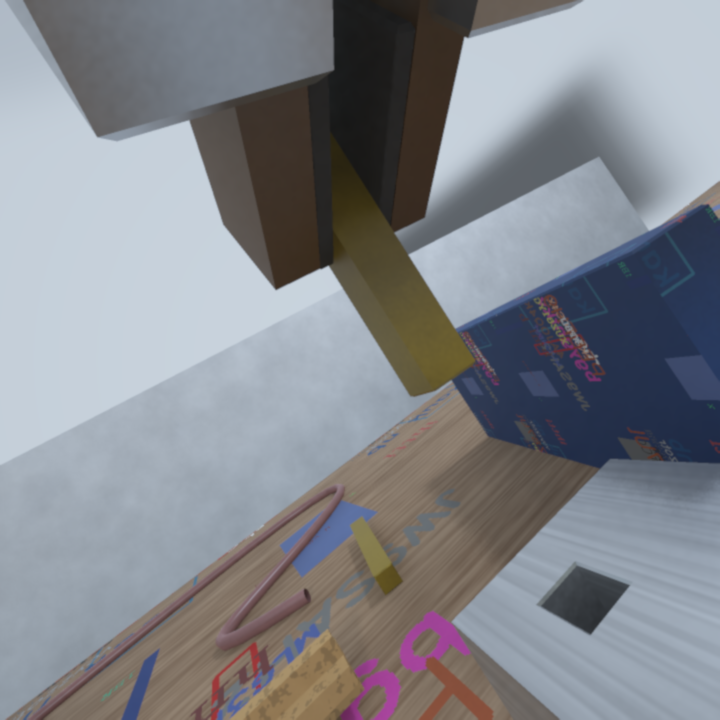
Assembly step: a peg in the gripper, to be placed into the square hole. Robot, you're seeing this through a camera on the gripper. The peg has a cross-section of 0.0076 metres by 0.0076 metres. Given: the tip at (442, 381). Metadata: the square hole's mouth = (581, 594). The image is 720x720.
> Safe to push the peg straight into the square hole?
Yes. It's lined up and straight, so guide it straight in.
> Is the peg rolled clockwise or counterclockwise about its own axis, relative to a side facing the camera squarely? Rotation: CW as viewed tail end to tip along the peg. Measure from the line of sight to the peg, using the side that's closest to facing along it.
Counterclockwise
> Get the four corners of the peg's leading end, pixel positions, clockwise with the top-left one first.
(411, 398), (449, 372), (476, 362), (434, 392)
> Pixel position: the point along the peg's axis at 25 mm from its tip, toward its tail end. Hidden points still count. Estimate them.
(348, 232)
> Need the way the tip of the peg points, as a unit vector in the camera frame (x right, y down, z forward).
[0.53, 0.85, -0.03]
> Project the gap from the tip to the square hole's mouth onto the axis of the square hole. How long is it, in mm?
35 mm
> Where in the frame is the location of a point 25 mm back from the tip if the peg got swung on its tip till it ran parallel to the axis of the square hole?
(346, 233)
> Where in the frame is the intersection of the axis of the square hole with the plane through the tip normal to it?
(443, 381)
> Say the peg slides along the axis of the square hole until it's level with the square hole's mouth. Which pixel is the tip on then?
(580, 593)
